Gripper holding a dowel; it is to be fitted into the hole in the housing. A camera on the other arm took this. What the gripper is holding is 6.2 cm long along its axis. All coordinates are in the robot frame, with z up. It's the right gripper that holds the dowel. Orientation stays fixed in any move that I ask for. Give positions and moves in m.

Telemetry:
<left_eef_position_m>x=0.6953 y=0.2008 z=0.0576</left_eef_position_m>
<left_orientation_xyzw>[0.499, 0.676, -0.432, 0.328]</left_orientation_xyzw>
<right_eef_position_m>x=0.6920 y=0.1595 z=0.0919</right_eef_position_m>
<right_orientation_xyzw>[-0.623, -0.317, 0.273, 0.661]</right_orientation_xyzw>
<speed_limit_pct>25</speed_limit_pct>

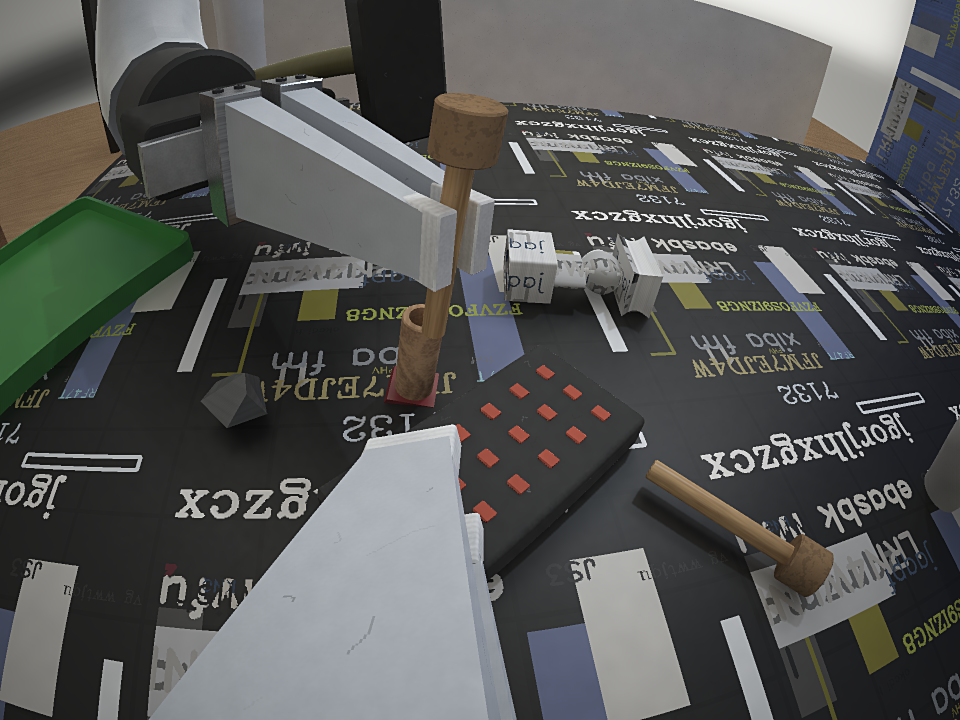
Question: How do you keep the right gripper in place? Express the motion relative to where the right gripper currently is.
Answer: x=0.0000 y=0.0000 z=0.0000
